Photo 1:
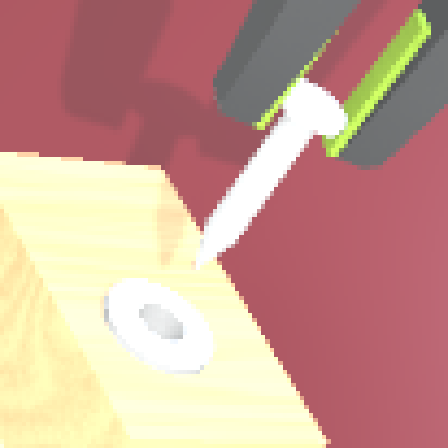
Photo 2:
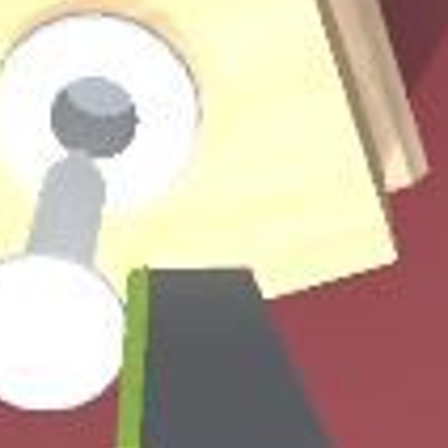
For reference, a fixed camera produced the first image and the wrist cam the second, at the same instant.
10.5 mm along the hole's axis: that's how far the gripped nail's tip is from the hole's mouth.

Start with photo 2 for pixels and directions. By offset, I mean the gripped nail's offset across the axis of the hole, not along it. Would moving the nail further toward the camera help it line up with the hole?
No
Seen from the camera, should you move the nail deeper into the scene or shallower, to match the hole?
Deeper
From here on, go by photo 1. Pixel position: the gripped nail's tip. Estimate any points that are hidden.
[194, 268]
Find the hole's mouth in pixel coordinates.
[162, 322]
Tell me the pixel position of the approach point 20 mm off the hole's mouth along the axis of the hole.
[228, 228]
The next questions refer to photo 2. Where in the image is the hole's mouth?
[94, 118]
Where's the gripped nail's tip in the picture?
[81, 152]
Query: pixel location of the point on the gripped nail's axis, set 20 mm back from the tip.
[60, 249]
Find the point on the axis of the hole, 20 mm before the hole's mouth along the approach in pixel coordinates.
[74, 205]
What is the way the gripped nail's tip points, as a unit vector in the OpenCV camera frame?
[0.00, -0.43, 0.90]
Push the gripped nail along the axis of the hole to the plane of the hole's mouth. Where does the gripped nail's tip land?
[91, 109]
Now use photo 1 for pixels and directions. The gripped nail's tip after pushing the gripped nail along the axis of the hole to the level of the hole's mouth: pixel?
[160, 317]
